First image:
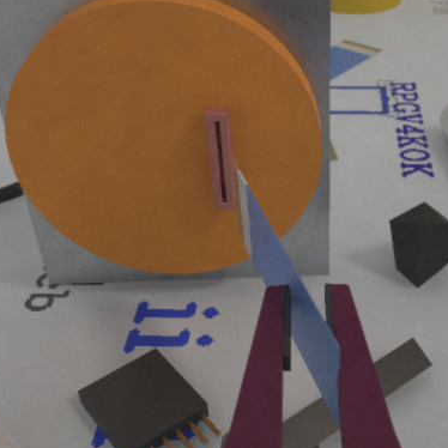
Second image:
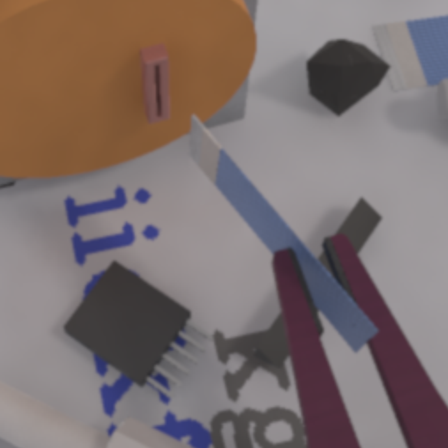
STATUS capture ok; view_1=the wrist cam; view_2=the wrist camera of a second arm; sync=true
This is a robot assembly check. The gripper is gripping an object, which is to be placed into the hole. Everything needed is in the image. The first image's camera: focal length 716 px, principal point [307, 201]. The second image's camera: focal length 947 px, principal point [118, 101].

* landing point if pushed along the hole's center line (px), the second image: [176, 94]
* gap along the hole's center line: 11.5 mm
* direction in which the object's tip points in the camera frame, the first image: [-0.38, -0.58, 0.72]
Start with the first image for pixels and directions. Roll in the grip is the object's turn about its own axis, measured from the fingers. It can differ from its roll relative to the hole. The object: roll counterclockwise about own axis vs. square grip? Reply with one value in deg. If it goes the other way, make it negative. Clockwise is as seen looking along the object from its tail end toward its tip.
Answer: 0
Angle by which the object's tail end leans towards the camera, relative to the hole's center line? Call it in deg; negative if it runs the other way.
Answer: -1
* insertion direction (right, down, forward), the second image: [-0.27, -0.82, 0.50]
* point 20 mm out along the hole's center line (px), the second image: [184, 165]
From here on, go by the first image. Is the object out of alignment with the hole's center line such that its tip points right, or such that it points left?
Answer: left
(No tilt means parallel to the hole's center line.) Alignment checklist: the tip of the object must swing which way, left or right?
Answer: right
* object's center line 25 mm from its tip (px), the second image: [260, 217]
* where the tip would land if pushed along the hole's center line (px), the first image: [239, 173]
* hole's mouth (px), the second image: [158, 92]
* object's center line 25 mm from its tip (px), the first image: [272, 266]
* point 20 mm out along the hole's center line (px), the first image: [214, 209]
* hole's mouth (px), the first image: [220, 164]
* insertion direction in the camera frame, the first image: [-0.03, -0.56, 0.83]
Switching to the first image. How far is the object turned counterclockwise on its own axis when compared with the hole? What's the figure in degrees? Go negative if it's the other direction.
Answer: 1
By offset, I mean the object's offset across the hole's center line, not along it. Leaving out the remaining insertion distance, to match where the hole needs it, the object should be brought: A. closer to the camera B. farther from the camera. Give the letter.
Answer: A
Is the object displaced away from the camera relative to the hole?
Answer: Yes
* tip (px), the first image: [236, 199]
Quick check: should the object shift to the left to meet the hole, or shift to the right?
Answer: It should shift to the left.
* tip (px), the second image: [191, 135]
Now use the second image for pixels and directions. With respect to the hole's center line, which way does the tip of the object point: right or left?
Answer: left
